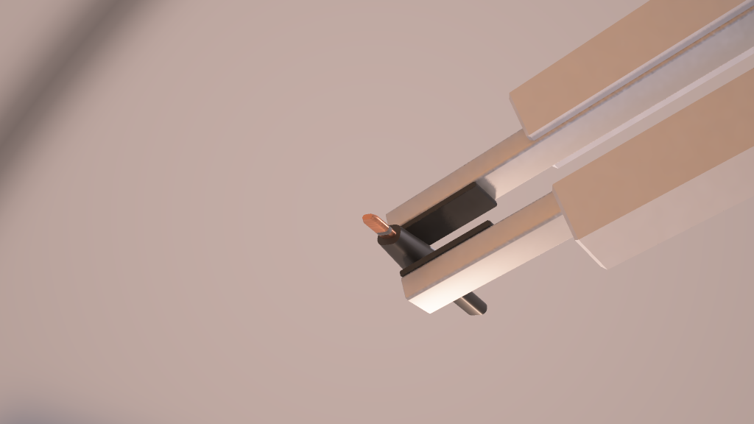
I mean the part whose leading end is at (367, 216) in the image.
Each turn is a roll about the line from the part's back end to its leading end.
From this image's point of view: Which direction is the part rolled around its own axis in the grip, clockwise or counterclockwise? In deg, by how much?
Clockwise, 23 degrees
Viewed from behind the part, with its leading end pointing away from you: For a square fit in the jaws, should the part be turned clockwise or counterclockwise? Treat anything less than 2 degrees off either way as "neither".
Clockwise
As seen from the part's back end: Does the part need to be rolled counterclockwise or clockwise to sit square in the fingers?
Clockwise
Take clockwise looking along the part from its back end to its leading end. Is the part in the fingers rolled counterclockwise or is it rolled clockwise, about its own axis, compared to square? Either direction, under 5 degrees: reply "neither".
Counterclockwise
